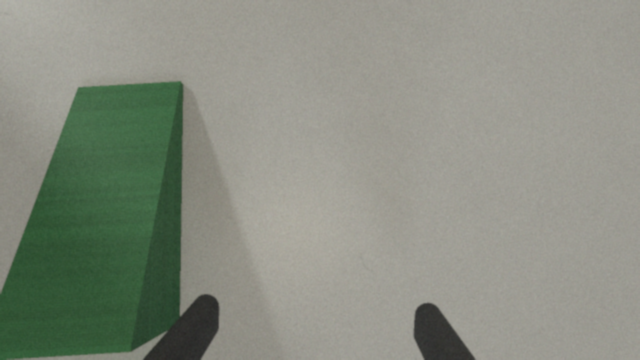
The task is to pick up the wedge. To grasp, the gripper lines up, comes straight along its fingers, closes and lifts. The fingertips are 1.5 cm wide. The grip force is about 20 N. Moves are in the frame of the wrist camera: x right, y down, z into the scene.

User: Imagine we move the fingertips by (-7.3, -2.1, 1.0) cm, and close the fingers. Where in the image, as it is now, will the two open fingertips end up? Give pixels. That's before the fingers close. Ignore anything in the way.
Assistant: (17, 246) and (194, 252)

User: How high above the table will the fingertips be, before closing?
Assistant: 1.9 cm

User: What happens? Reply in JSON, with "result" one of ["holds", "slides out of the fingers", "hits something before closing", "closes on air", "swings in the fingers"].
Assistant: {"result": "holds"}
